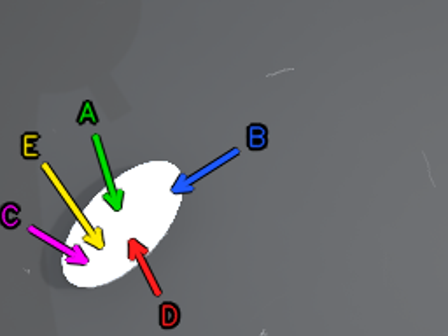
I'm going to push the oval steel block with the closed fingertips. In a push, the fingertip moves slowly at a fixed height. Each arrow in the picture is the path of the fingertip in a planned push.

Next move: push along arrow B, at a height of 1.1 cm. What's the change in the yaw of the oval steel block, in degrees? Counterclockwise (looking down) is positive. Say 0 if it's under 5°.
0
